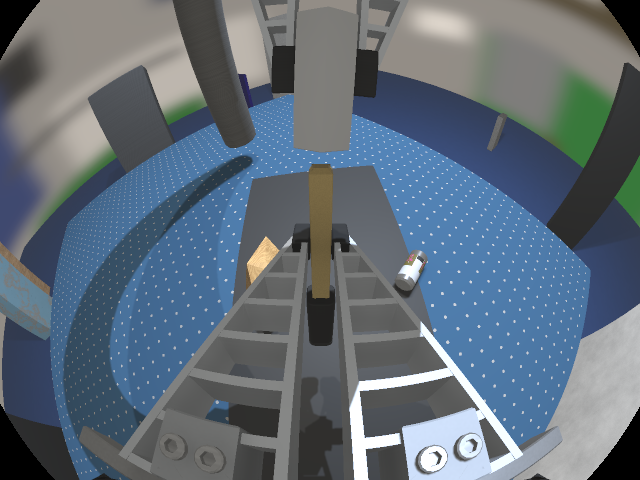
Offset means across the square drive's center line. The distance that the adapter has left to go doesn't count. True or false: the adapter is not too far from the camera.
True
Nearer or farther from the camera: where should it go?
farther
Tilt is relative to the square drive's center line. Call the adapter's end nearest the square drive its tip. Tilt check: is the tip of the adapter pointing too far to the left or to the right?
left
